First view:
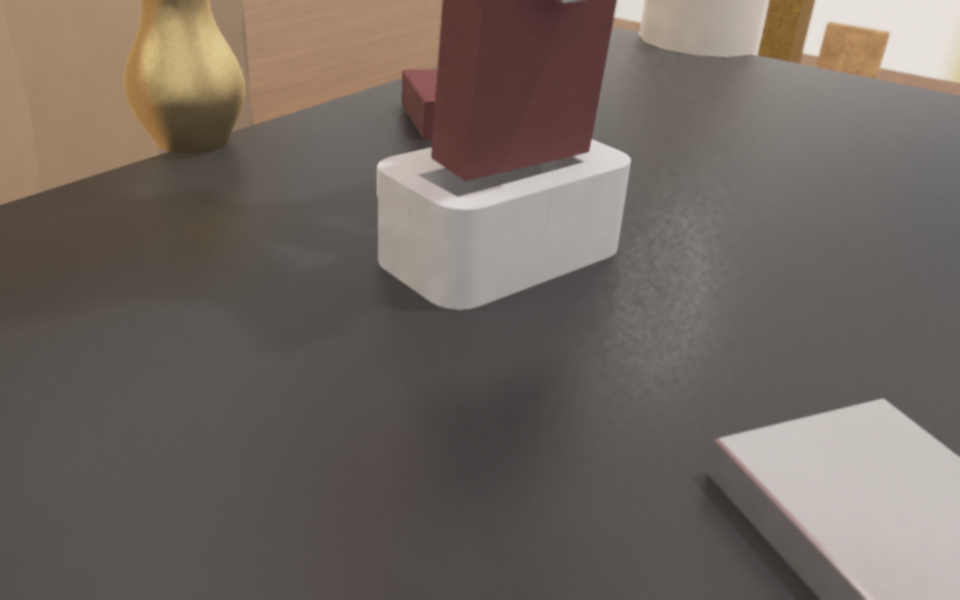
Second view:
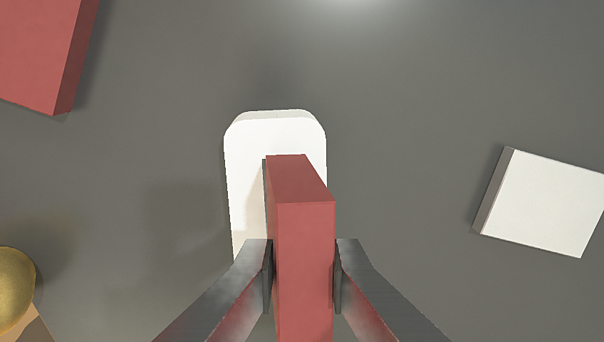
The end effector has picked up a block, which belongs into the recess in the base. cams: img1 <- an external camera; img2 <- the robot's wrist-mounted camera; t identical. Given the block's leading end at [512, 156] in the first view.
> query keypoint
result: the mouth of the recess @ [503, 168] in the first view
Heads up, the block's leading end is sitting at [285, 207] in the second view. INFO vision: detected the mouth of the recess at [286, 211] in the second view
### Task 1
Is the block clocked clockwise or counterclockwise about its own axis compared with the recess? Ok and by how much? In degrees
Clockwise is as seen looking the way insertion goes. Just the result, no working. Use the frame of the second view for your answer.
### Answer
2 degrees clockwise
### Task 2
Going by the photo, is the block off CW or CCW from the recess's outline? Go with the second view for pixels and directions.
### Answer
It's off 2° CW.
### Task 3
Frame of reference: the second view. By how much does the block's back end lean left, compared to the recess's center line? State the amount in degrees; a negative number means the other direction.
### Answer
-4
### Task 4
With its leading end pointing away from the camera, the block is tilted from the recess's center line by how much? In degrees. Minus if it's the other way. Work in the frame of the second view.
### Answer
0
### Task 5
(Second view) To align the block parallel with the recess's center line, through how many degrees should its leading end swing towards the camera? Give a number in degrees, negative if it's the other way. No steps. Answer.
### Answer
0
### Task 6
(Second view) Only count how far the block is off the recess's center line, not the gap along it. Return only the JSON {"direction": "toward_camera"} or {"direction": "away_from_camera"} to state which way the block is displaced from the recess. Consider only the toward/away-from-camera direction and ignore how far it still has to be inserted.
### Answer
{"direction": "toward_camera"}
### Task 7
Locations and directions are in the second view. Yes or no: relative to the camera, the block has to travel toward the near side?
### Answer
No
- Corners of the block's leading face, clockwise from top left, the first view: [433, 160], [553, 134], [586, 153], [465, 181]
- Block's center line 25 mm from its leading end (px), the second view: [291, 229]
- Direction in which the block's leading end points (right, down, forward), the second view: [-0.13, -0.25, 0.96]
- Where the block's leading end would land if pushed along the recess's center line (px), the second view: [285, 204]
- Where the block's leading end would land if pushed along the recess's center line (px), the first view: [511, 166]
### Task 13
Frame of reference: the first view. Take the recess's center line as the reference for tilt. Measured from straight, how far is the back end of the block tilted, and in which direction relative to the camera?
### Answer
3°, toward the camera
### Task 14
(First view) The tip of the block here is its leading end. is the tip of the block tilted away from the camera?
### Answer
yes
